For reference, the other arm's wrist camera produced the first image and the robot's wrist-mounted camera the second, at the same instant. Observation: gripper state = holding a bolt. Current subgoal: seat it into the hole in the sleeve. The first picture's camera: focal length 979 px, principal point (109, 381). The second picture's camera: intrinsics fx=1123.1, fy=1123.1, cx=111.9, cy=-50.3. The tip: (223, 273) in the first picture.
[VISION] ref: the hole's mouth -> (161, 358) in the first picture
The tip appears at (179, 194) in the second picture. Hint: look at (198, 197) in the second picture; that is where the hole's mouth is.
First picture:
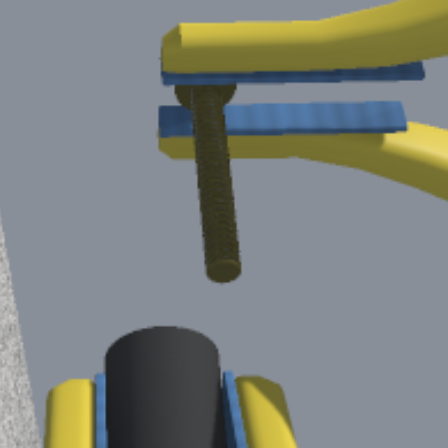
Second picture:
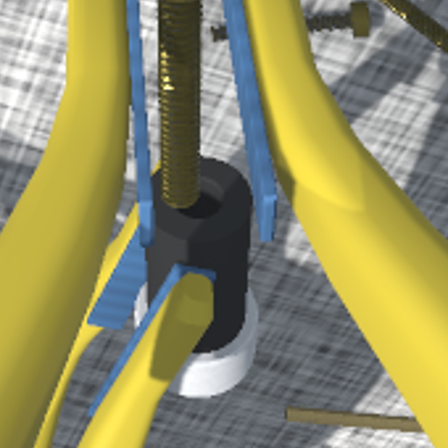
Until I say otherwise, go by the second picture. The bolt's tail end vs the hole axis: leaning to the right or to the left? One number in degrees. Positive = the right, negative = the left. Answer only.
0
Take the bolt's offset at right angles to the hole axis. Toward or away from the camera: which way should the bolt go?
Away from the camera
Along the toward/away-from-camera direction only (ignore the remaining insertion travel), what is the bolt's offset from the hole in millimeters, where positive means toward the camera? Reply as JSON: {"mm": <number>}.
{"mm": 7.2}
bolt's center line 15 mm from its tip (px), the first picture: (213, 171)
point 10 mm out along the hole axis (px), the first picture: (157, 283)
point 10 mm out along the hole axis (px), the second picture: (198, 135)
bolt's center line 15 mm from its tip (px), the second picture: (179, 88)
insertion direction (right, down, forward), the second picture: [0.04, 0.78, 0.62]
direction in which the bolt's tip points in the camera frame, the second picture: [0.04, 0.78, 0.62]
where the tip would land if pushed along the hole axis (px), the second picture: (179, 251)
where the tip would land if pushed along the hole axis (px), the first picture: (230, 343)
